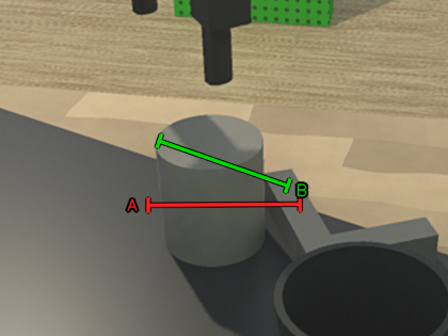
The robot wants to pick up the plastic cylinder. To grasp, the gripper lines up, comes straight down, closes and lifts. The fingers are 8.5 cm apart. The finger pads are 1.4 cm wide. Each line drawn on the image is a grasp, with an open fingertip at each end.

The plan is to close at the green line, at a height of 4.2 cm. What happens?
It's held firmly, and lifts cleanly.
